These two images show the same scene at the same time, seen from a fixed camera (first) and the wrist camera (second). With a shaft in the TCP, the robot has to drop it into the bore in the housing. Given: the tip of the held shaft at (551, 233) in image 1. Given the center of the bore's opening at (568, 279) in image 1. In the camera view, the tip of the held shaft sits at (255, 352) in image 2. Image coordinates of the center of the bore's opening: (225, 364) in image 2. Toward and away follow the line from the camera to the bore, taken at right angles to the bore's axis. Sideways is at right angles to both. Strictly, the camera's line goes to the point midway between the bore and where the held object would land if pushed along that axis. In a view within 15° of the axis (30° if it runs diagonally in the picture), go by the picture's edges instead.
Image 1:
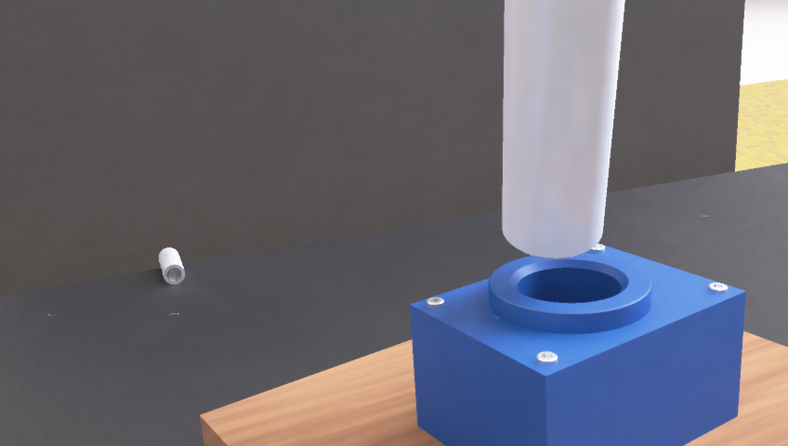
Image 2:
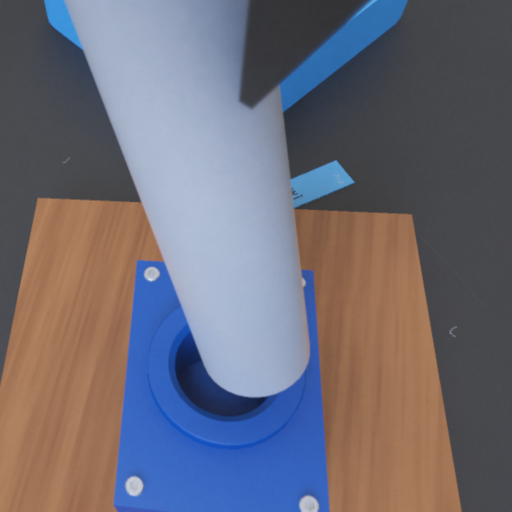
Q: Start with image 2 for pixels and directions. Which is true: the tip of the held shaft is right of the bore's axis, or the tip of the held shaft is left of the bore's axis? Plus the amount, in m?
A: Right, 0.007 m
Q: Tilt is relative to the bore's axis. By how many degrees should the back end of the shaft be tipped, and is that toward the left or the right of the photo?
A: 17°, toward the right.
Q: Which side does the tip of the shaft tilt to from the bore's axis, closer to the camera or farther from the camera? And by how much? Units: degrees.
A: Closer, 5°
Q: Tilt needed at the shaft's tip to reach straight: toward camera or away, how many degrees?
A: Away, 5°
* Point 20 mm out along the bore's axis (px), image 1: (568, 214)
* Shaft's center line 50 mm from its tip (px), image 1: (559, 76)
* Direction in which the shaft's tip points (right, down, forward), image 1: [0.06, 0.81, 0.58]
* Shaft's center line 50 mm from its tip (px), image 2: (226, 235)
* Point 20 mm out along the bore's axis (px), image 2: (232, 340)
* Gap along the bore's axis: 0.013 m
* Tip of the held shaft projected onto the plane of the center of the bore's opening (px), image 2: (249, 366)
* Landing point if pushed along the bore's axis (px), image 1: (552, 273)
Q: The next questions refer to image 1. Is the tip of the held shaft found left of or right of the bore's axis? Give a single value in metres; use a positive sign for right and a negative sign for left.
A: -0.005
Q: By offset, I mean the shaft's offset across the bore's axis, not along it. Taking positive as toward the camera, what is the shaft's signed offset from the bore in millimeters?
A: -5 mm
